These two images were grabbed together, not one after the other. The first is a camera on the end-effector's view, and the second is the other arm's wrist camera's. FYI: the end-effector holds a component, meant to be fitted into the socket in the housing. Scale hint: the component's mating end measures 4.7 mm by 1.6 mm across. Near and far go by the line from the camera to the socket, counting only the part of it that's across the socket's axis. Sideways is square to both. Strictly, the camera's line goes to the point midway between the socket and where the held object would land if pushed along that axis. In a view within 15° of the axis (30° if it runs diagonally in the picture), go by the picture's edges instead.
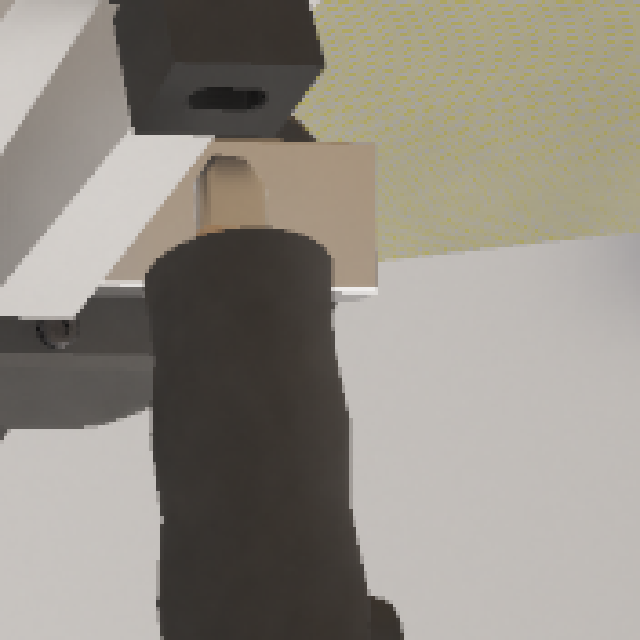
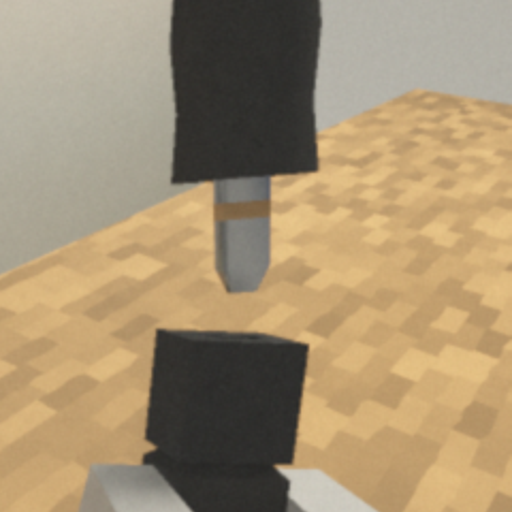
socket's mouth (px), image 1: (226, 101)
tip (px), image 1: (227, 160)
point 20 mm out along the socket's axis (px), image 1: (280, 354)
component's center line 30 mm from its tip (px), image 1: (257, 563)
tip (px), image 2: (241, 292)
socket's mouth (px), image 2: (229, 336)
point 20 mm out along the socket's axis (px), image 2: (257, 102)
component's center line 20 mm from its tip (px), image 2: (242, 50)
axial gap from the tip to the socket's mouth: 4 mm
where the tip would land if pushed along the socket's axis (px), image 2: (236, 338)
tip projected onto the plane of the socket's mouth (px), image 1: (217, 113)
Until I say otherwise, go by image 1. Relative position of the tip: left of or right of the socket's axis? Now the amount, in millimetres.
left, 1 mm
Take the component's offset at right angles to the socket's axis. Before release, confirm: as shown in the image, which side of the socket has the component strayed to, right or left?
Left
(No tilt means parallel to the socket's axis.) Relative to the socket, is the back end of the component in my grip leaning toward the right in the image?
No
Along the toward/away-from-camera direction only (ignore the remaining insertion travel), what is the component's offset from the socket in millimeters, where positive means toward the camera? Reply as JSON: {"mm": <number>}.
{"mm": -1}
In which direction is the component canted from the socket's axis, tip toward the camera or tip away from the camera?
away
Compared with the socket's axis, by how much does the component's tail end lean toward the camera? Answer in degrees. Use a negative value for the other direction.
4
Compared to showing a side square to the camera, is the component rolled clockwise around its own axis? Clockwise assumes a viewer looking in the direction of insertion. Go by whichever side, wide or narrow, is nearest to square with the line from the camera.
yes
